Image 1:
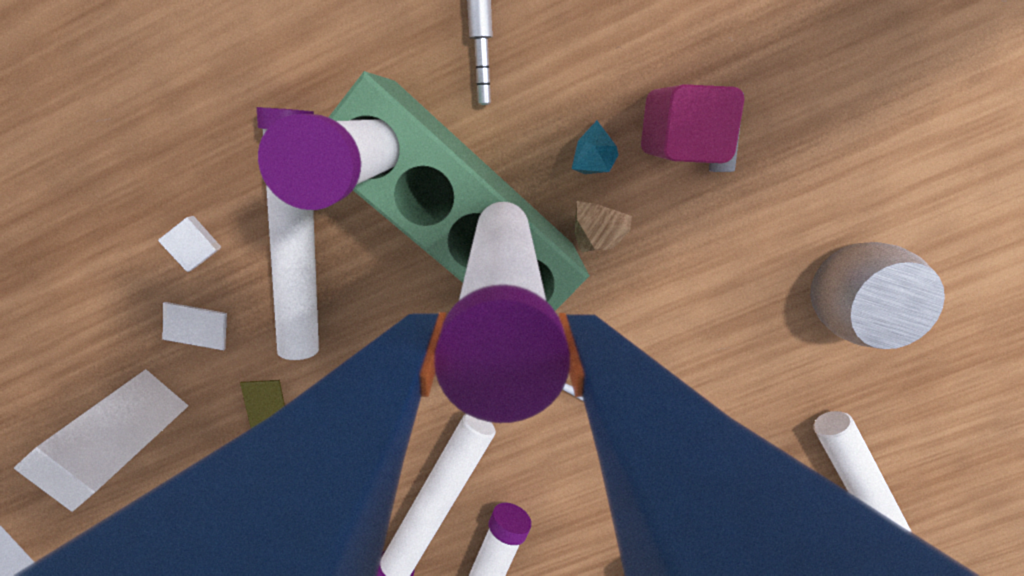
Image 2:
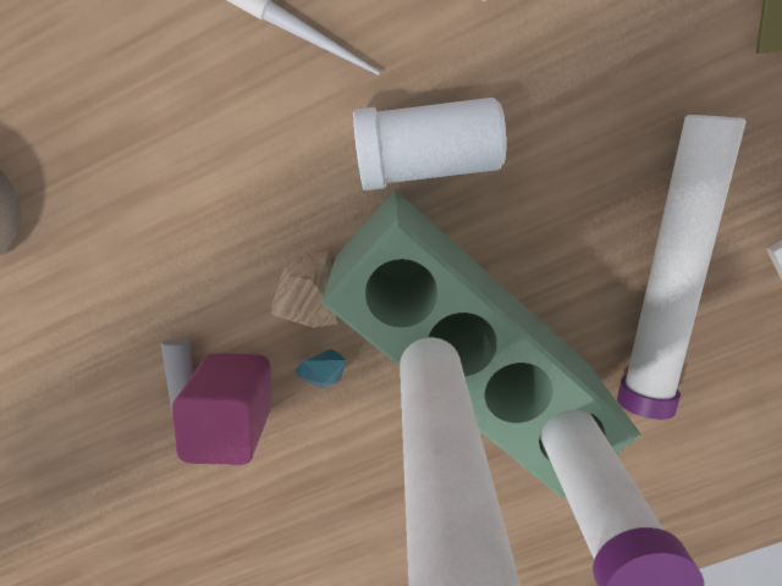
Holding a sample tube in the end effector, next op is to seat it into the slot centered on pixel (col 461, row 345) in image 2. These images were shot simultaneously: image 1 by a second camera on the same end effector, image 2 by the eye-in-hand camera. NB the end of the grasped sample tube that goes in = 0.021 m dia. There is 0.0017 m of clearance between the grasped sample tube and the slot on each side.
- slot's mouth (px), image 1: (476, 241)
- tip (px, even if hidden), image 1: (503, 226)
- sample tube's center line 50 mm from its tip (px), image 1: (502, 258)
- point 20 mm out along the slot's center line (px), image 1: (474, 253)
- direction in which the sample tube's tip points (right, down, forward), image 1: [-0.01, -0.31, 0.95]
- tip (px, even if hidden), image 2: (429, 364)
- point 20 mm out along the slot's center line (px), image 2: (469, 371)
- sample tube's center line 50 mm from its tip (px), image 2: (442, 446)
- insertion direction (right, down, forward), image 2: [0.00, -0.33, 0.94]
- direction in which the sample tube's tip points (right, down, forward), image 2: [0.00, -0.33, 0.94]
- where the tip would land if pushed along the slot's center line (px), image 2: (429, 362)
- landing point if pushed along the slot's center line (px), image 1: (503, 226)

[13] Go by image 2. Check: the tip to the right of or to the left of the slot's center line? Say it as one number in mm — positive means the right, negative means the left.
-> -12.2

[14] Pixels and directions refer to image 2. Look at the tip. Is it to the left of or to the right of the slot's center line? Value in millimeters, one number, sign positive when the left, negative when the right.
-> 12.2

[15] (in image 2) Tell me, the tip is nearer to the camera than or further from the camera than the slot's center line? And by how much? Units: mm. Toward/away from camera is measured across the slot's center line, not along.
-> further, 4.0 mm

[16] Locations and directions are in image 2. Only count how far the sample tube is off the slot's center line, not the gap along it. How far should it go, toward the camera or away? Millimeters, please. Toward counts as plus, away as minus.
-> +4.0 mm

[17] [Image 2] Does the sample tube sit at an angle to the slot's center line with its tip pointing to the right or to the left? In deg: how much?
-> 0°

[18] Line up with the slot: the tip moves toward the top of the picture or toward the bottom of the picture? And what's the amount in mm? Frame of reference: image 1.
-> down, 6.6 mm
